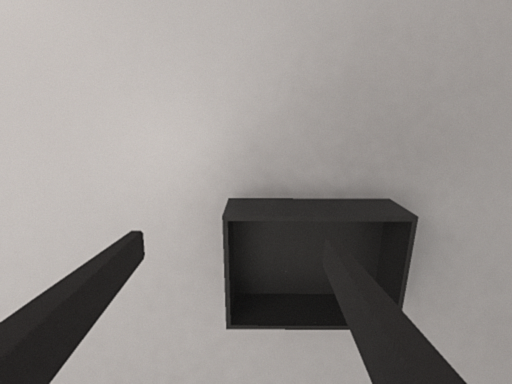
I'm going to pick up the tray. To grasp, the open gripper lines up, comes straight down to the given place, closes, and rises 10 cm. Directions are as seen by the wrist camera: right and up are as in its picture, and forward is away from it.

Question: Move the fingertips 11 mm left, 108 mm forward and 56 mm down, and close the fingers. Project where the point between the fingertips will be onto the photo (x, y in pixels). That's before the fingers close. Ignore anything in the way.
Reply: (232, 283)

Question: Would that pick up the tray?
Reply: Yes.

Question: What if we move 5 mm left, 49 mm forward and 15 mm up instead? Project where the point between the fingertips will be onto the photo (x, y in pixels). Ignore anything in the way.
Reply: (232, 213)

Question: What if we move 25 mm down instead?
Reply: (234, 291)

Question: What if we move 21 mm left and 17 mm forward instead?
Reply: (202, 241)

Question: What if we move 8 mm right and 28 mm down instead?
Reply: (248, 297)
